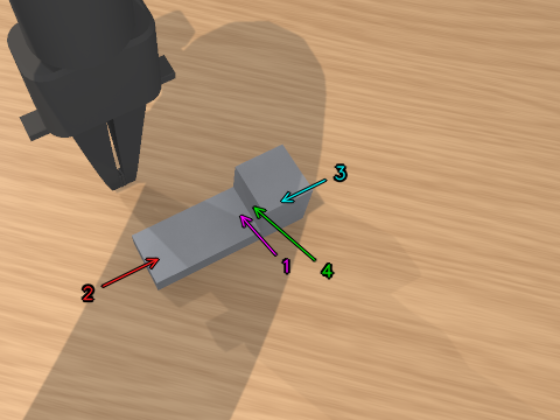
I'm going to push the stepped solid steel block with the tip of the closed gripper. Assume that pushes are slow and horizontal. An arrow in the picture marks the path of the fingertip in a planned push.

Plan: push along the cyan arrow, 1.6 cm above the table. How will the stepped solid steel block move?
It slides along with almost no turn.
